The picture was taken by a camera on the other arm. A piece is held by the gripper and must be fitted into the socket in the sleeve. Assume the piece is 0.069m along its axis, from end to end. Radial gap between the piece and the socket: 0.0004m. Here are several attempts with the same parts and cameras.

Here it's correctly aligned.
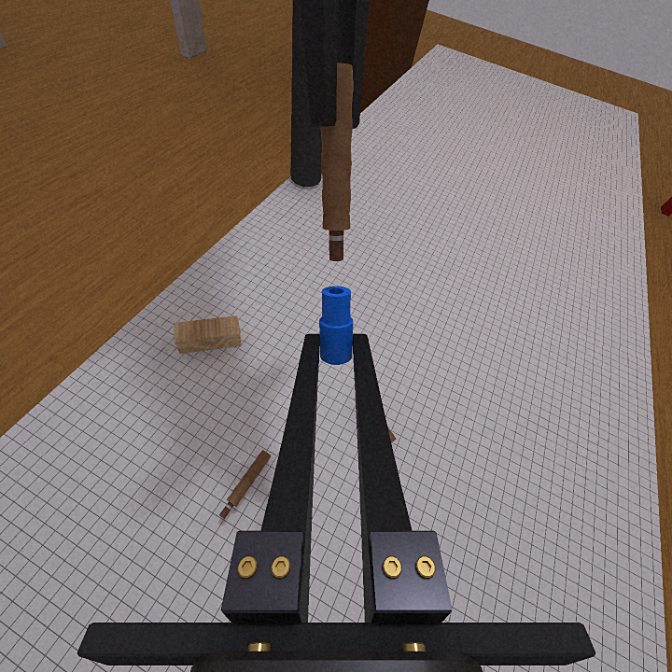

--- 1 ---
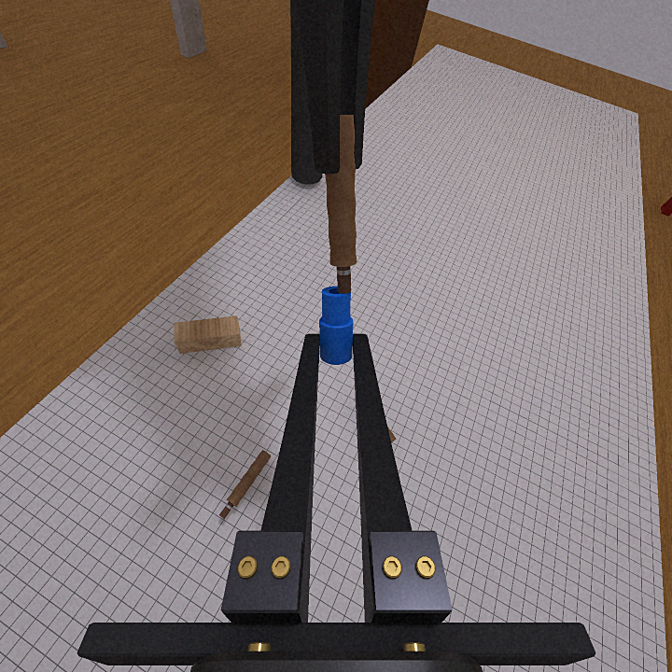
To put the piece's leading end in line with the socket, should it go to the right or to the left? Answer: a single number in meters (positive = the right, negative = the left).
-0.0038
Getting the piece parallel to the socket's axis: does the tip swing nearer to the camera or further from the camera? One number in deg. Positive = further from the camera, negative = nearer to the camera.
-1
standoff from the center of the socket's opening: 0.0003 m

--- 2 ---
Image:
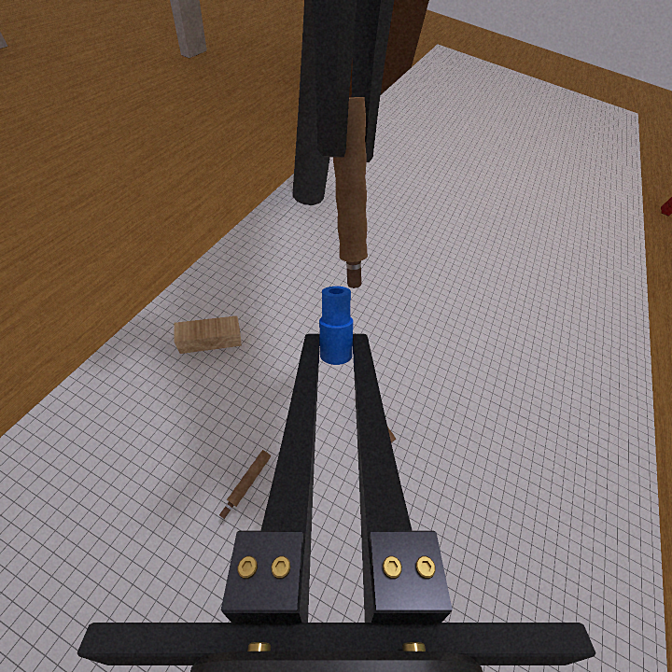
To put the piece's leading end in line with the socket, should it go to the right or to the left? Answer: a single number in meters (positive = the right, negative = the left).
-0.0083
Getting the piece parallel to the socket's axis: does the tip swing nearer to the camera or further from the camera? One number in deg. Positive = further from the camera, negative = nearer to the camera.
-8
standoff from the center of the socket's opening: 0.0050 m

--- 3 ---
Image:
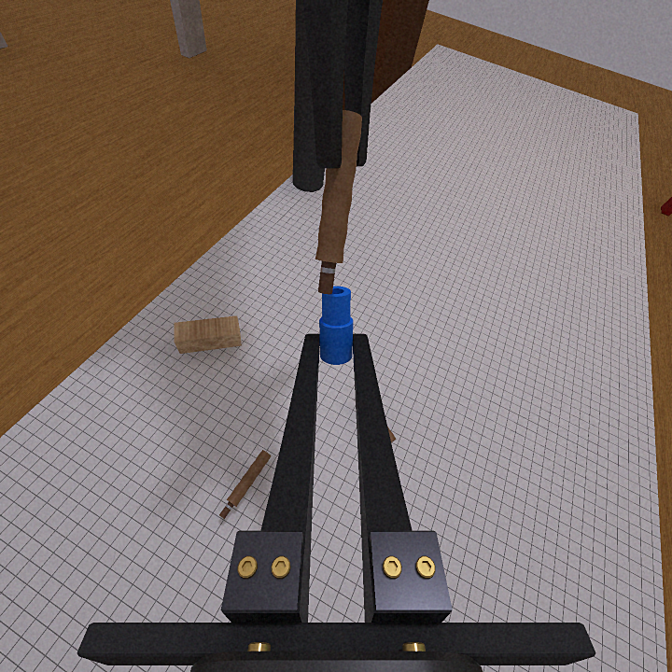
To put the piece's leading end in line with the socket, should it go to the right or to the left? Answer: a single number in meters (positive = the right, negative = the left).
0.0051
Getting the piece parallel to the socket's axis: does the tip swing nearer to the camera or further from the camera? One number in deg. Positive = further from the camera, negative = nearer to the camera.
13
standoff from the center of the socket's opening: 0.0031 m
